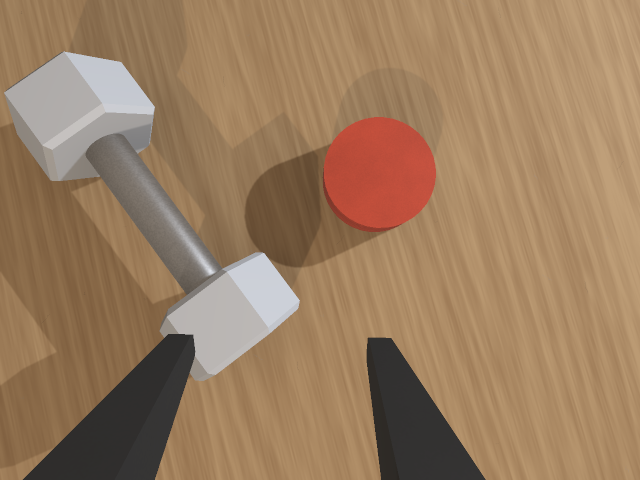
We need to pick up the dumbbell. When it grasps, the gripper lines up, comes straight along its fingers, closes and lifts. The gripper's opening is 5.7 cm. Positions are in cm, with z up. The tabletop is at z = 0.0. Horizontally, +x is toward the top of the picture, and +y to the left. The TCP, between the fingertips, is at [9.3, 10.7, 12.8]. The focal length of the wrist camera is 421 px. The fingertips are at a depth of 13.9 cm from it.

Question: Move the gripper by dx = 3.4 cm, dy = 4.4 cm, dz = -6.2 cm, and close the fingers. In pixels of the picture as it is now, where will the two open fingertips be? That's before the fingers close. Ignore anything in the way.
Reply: [140, 249] and [258, 252]

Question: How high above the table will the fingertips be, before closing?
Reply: 6.6 cm

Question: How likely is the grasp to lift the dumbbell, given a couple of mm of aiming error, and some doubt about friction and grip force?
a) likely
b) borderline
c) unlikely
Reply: c

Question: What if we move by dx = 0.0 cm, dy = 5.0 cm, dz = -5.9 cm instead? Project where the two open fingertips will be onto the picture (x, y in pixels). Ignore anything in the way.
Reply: [121, 322] and [244, 325]

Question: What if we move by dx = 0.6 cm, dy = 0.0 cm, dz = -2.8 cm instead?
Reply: [214, 316] and [357, 318]
